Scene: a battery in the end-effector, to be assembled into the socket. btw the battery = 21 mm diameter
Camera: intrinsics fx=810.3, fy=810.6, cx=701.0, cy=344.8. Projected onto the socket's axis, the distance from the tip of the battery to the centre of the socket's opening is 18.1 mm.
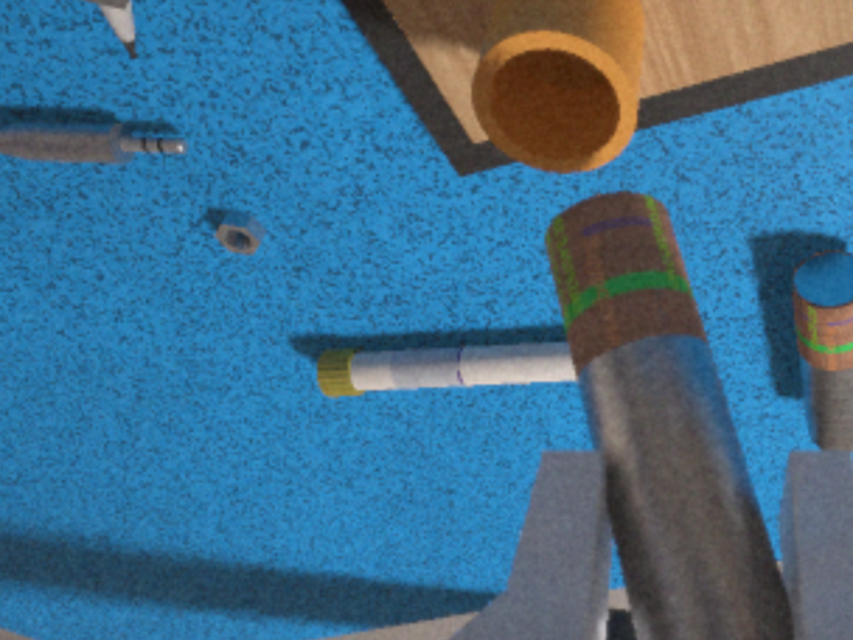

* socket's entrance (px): [555, 107]
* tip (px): [607, 229]
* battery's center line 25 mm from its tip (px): [643, 362]
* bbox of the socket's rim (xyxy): [489, 48, 620, 160]
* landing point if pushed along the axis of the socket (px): [614, 160]
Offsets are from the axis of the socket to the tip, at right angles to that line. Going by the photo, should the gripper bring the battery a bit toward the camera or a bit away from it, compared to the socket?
A bit toward the camera, 9 mm.
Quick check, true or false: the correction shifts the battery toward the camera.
True
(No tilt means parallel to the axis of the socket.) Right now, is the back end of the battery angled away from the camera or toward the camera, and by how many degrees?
Away from the camera, 11 degrees
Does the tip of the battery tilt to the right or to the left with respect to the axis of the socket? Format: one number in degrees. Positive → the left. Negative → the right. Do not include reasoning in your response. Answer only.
19
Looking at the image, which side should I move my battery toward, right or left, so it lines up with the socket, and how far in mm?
Left, 11 mm
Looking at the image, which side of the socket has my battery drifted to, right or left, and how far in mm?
Right, 11 mm
